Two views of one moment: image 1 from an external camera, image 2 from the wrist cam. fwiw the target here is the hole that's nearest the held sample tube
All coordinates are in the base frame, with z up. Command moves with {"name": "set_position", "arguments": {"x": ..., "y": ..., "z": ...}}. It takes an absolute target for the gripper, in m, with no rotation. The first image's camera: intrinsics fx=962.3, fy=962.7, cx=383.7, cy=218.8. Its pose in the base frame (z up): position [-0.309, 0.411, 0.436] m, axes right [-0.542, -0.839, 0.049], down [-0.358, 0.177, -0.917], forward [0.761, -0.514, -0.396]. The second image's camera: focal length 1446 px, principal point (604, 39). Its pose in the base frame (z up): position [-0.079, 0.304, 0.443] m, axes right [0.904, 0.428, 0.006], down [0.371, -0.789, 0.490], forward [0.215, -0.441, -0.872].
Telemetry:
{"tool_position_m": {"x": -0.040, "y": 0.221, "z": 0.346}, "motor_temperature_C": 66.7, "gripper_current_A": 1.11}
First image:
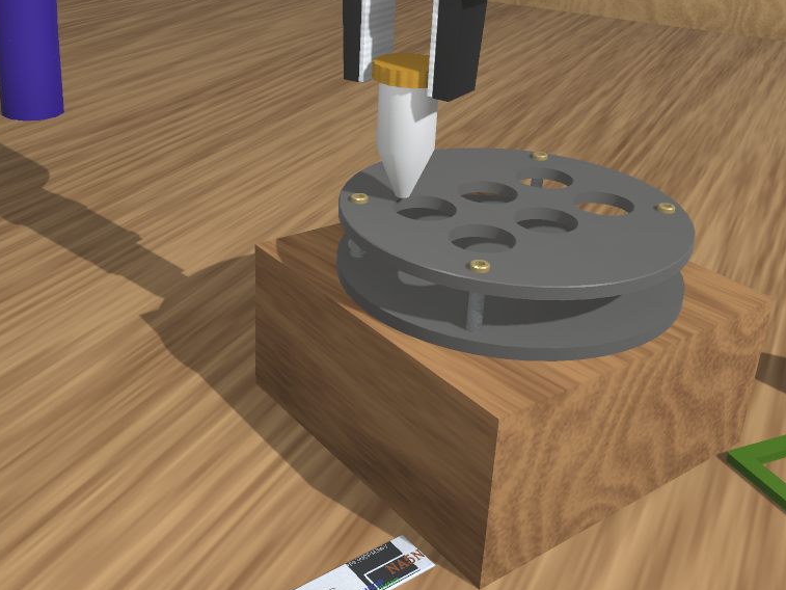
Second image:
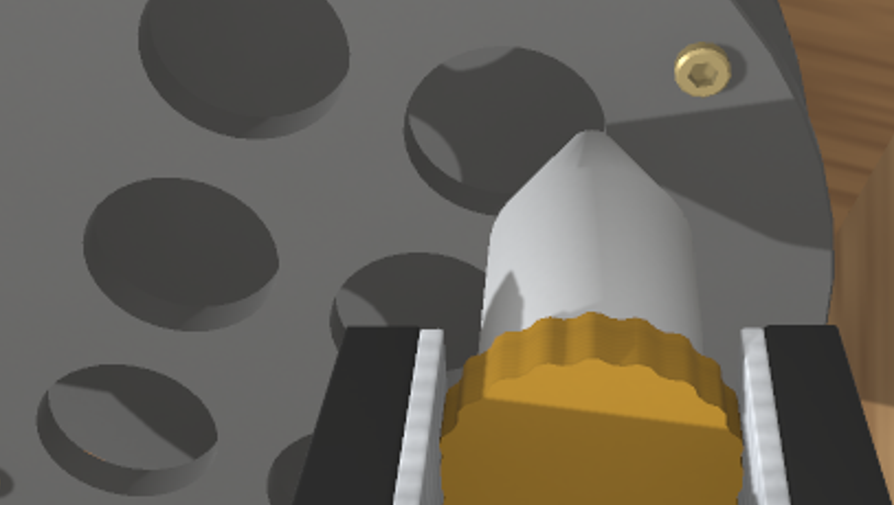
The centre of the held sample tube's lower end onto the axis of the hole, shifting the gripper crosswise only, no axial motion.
{"name": "set_position", "arguments": {"x": -0.049, "y": 0.217, "z": 0.346}}
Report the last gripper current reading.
1.11 A
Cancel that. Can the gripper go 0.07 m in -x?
{"name": "set_position", "arguments": {"x": -0.110, "y": 0.221, "z": 0.346}}
